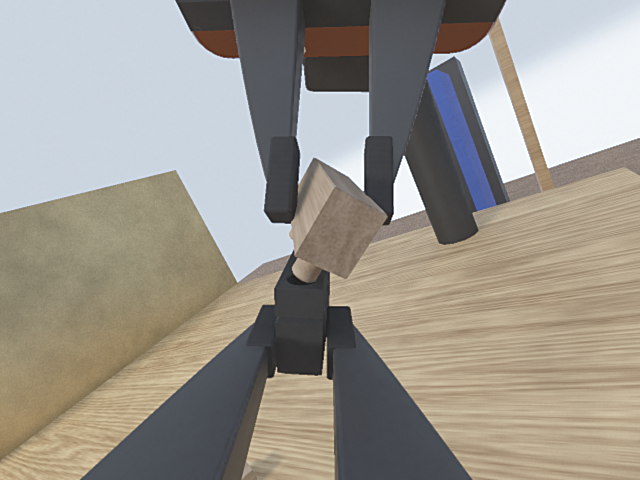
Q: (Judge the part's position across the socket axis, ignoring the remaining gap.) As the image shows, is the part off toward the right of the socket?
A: No
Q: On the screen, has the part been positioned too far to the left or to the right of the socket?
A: It has been positioned too far to the left.
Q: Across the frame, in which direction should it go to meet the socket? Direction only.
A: right
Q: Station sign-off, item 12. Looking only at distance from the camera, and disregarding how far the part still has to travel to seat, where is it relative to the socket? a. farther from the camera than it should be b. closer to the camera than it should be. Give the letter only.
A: b
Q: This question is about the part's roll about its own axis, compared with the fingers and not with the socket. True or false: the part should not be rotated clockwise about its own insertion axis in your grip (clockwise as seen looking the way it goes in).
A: False
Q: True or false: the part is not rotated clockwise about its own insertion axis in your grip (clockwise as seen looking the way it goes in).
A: True
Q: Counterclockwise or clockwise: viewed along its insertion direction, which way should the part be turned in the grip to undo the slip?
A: It should be turned clockwise in the grip.
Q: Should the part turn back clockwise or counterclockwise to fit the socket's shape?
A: clockwise
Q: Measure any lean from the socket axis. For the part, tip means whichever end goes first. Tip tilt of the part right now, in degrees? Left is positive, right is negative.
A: +29°
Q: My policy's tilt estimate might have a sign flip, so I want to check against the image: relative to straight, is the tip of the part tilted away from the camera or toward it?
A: The tip is tilted away from the camera.
